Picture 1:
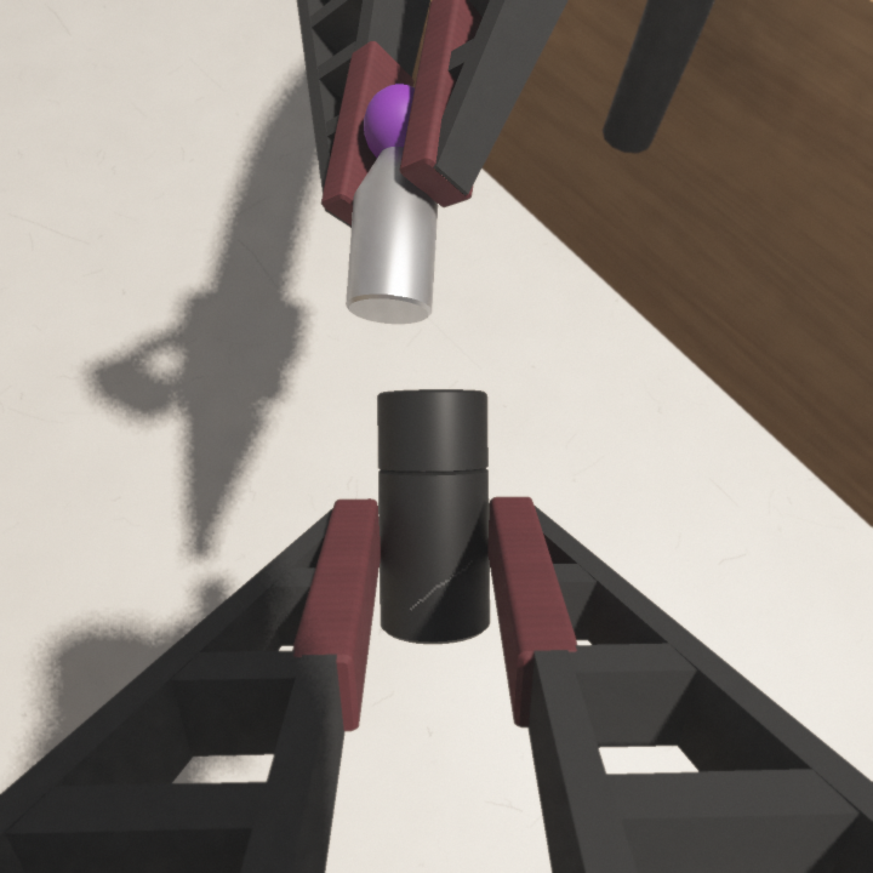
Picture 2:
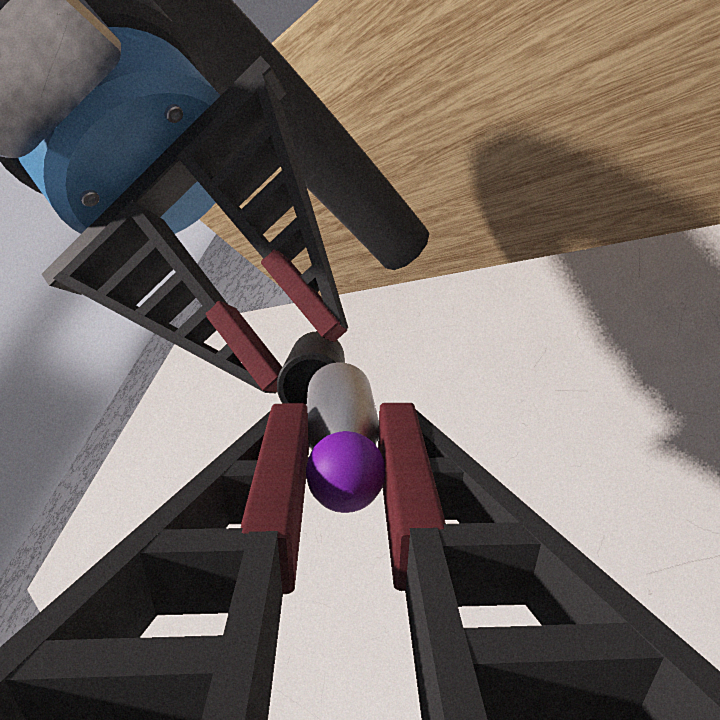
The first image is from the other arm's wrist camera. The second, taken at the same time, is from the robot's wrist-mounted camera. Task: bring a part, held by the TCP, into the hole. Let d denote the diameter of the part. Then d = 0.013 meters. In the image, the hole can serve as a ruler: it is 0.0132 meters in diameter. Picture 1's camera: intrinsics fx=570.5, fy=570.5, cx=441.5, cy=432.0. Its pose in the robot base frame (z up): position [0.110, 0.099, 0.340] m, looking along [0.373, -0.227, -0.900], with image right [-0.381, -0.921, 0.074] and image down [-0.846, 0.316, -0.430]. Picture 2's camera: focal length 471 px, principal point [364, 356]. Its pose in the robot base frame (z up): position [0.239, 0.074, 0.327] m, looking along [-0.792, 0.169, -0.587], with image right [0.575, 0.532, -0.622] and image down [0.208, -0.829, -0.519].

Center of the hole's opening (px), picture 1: [432, 392]
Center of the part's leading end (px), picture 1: [388, 312]
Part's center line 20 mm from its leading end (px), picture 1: [397, 186]
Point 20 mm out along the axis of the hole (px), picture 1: [430, 256]
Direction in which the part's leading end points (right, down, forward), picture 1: [-0.05, 0.99, -0.11]
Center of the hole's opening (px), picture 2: [311, 387]
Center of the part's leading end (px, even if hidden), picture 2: [339, 391]
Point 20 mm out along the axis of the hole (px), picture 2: [306, 414]
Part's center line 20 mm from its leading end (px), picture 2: [343, 438]
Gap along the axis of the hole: 12.4 mm
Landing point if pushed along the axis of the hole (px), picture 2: [339, 376]
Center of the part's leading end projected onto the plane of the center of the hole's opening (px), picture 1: [390, 394]
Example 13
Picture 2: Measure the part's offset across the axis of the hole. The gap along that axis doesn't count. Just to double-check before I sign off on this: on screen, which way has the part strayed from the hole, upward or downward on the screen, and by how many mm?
Upward, 2.4 mm
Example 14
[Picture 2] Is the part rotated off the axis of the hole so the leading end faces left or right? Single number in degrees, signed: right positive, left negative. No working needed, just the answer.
-1.5
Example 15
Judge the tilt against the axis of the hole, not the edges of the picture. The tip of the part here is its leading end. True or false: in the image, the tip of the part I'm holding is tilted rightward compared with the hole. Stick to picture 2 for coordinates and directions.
False
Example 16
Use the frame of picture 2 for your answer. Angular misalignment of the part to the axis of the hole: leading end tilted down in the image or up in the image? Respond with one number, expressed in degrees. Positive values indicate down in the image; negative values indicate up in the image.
-7.5
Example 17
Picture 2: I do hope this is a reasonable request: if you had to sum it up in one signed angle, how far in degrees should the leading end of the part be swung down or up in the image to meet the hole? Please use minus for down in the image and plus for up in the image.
-7.5°
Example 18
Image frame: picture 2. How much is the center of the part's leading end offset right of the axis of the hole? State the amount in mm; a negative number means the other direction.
6.4
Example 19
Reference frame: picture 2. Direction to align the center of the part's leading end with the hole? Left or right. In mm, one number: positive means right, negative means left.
-6.4
